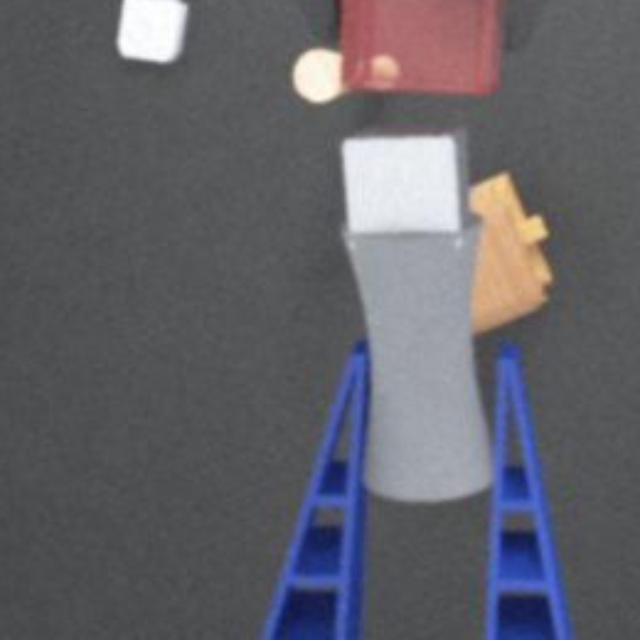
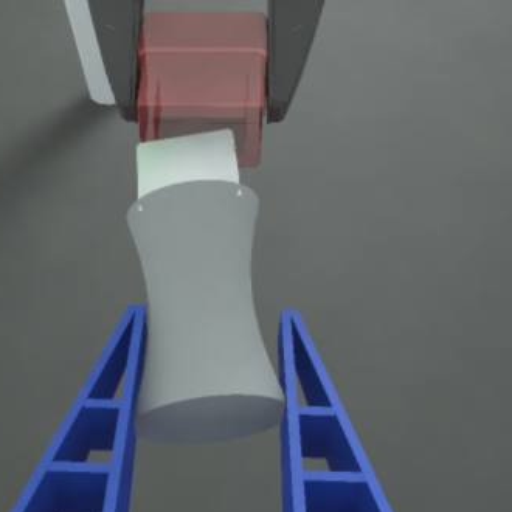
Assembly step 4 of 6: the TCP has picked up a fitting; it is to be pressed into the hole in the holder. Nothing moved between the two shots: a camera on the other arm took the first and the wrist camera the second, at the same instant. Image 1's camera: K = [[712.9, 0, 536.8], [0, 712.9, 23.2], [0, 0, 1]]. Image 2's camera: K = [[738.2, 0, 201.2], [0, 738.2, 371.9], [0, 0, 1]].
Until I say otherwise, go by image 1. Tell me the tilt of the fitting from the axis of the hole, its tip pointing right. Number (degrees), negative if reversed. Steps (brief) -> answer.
Tip at (405, 132)
50 mm back along its center line: (424, 392)
If it were straight, that would be at (395, 397)
The difference has a component of 29.0 px right
At about 5.41 px/mm, that's 29.0 / 5.41 = 5.4 mm
Its rear end leans asin(5.4 / 50) = 6° that way, so its tip points left
So: -6

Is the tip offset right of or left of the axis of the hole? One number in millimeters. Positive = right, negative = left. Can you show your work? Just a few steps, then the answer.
Tip at (405, 132), hole at (421, 86)
Gap along the axis ≈ 8.4 mm
Pushed straight in, it lands at (407, 87)
Its miss has a component of 14.4 px left
Scale that way ≈ 5.48 px/mm
Offset = 14.4 / 5.48 = 2.6 mm
So: -2.6

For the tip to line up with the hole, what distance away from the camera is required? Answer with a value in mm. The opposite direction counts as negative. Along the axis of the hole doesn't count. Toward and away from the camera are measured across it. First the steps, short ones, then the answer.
Image 1: tip at (405, 132), hole at (421, 86)
Image 2: tip at (187, 154), hole at (200, 137)
Let g be the gap along the axis, d the offset away from image 1's camera, and s the offset to the right in image 1
s ≈ -2.6 mm
In image 1 it looks 8.6 mm out along the axis: 0.99 g - 0.13 d = 8.6
In image 2 it looks 3.6 mm out along the axis: 0.62 g + 0.78 d + 0.07 s = 3.6
Solving: g = 8.4 mm, d = -1.9 mm
So: +1.9

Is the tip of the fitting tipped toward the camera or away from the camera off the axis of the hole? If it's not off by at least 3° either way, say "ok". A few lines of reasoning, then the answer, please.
Tip at (405, 132)
50 mm back along its center line: (424, 392)
If it were straight, that would be at (395, 397)
The difference has a component of 1.7 px away from the camera
At about 2.99 px/mm, that's 1.7 / 2.99 = 0.6 mm
Its rear end leans asin(0.6 / 50) = 1° that way, so its tip points toward the camera
So: ok

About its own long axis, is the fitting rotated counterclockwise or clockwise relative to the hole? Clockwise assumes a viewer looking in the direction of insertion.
counterclockwise

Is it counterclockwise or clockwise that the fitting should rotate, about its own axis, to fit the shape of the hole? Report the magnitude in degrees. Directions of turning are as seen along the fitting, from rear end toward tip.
clockwise, 7°

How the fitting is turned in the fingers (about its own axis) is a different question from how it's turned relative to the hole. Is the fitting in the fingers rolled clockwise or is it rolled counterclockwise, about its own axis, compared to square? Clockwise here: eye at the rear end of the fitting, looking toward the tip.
counterclockwise
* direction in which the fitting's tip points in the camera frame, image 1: [-0.06, -1.00, -0.07]
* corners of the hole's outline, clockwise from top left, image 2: (152, 117), (247, 117), (245, 156), (156, 156)
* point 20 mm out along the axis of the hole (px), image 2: (196, 199)
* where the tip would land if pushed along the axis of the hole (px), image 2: (189, 129)
